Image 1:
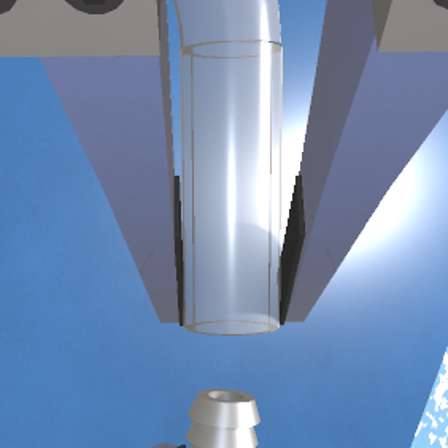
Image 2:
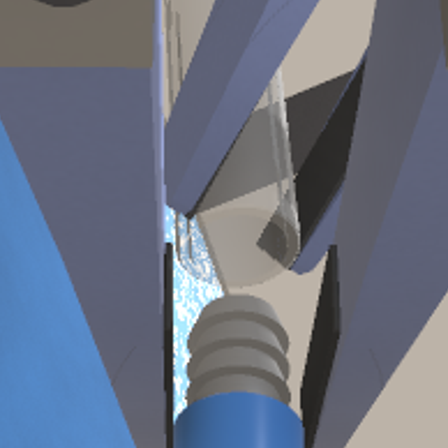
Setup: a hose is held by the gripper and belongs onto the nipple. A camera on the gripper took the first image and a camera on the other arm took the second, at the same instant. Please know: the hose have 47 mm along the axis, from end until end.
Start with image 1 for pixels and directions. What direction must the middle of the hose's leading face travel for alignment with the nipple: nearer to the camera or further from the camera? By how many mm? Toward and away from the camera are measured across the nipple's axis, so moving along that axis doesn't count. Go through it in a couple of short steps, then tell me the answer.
Image 1: leading end at (231, 327), nipple at (225, 395)
Image 2: leading end at (238, 249), nipple at (238, 320)
Let g be the gap along the axis, d the offset away from image 1's camera, and s the offset to the right in image 1
s ≈ 0.0 mm
In image 1 it looks 12.1 mm out along the axis: 0.97 g + 0.24 d = 12.1
In image 2 it looks 9.6 mm out along the axis: 0.76 g - 0.52 d - 0.39 s = 9.6
Solving: g = 12.5 mm, d = -0.2 mm
Answer: Further, 0.2 mm
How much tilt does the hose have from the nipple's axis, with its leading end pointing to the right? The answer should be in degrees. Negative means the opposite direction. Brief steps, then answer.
Leading end at (231, 327)
30 mm back along its center line: (231, 153)
If it were straight, that would be at (246, 154)
The difference has a component of 15.3 px to the left
At about 5.89 px/mm, that's 15.3 / 5.89 = 2.6 mm
Its back end leans asin(2.6 / 30) = 5° that way, so its leading end points to the right
Answer: 5
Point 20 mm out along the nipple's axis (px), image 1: (235, 285)
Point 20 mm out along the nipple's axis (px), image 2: (238, 210)
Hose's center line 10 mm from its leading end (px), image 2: (233, 194)
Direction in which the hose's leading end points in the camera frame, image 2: [0.03, 0.87, -0.49]
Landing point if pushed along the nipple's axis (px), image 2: (238, 319)
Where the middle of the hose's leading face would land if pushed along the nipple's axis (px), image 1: (225, 395)
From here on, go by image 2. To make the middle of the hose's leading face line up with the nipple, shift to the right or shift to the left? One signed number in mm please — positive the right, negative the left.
0.0
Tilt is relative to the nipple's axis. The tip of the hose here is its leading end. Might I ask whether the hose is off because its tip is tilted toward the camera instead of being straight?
No
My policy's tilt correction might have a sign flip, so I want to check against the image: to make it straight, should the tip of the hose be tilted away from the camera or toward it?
The tip should be tilted toward the camera.
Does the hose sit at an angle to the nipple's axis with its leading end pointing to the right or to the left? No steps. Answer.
Right
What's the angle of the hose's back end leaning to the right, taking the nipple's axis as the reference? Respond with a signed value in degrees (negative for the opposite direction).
-4
